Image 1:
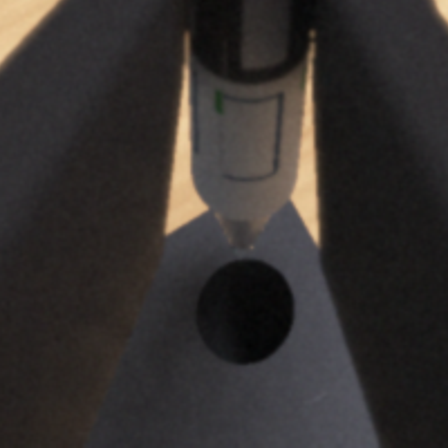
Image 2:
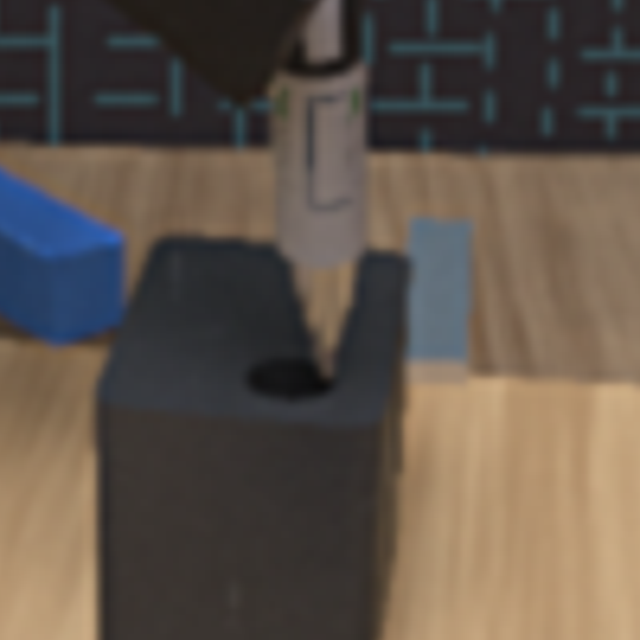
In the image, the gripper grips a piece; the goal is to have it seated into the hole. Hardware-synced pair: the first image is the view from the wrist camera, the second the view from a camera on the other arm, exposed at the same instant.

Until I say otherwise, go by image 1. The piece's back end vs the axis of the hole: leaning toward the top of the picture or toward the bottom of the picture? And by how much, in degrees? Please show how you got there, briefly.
Leading end at x=241, y=254
50 mm back along its center line: x=249, y=35
If it were straight, that would be at x=122, y=86
The difference has a component of 45.5 px toward the top of the picture
At about 10.27 px/mm, that's 45.5 / 10.27 = 4.4 mm
Its back end leans asin(4.4 / 50) = 5° that way, so its leading end points toward the bottom of the picture
=> Up, 5°
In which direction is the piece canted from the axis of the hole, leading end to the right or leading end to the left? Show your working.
Leading end at x=241, y=254
50 mm back along its center line: x=249, y=35
If it were straight, that would be at x=122, y=86
The difference has a component of 121.9 px to the right
At about 10.74 px/mm, that's 121.9 / 10.74 = 11.4 mm
Its back end leans asin(11.4 / 50) = 13° that way, so its leading end points to the left
=> Left
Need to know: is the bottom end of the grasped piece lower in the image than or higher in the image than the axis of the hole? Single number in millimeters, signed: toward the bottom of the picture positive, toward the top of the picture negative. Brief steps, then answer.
Leading end at x=241, y=254, hole at x=245, y=310
Gap along the axis ≈ 2.8 mm
Pushed straight in, it lands at x=246, y=261
Its miss has a component of 48.9 px toward the top of the picture
Scale that way ≈ 8.63 px/mm
Offset = 48.9 / 8.63 = 5.7 mm
=> -5.7
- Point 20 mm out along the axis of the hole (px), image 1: x=205, y=260
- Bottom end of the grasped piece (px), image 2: x=327, y=373
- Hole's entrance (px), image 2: x=291, y=379
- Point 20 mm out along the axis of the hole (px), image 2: x=294, y=243
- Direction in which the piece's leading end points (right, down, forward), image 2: [0.02, 0.87, 0.49]
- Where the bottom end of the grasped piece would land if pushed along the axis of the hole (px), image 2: x=326, y=392
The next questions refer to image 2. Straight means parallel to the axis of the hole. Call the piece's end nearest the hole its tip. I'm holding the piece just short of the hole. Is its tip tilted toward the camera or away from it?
Away from the camera.
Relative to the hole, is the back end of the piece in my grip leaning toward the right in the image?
No
